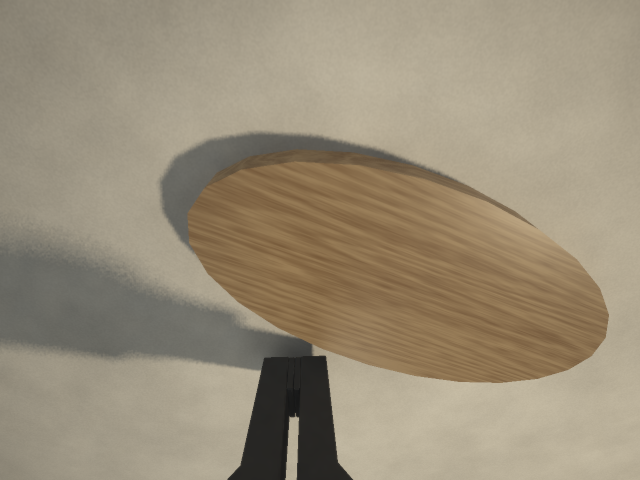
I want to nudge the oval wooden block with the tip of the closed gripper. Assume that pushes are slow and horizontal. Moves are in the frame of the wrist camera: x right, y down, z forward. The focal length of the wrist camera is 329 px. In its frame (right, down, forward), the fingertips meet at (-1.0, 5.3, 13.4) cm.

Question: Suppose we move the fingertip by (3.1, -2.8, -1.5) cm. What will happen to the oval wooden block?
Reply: It slides along with almost no turn.

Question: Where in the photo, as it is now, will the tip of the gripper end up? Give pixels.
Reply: (378, 309)

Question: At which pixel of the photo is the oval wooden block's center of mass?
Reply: (414, 283)
